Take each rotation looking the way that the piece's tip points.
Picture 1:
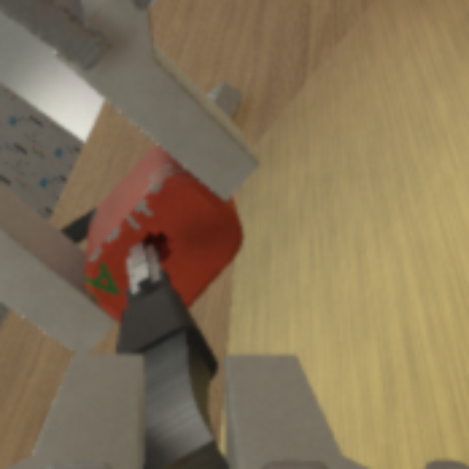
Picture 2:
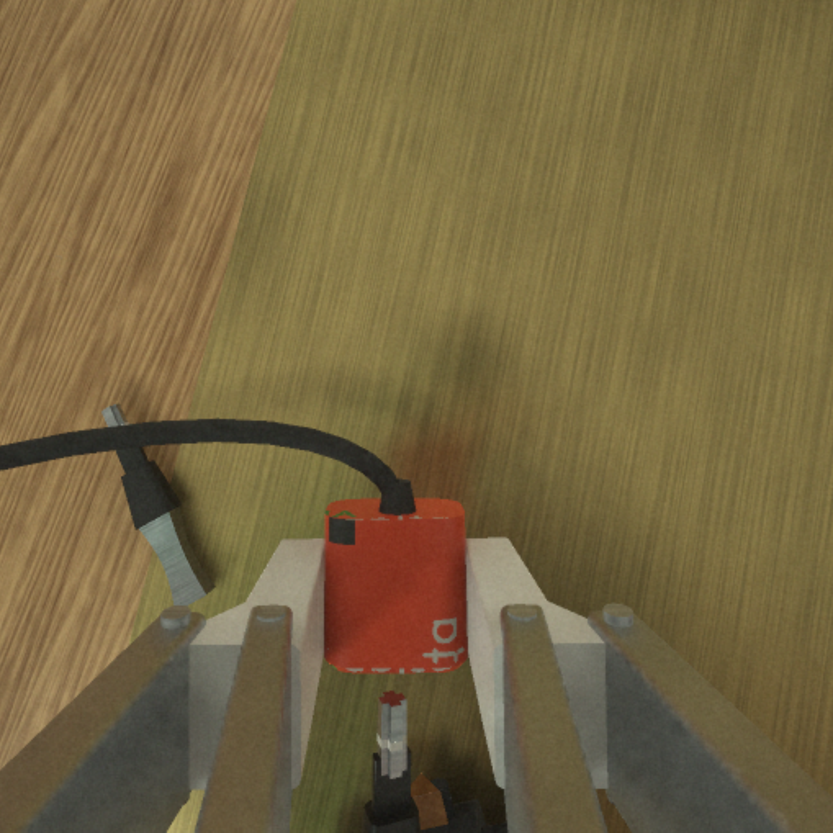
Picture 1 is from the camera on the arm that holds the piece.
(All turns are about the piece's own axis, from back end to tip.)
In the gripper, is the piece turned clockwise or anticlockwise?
anticlockwise
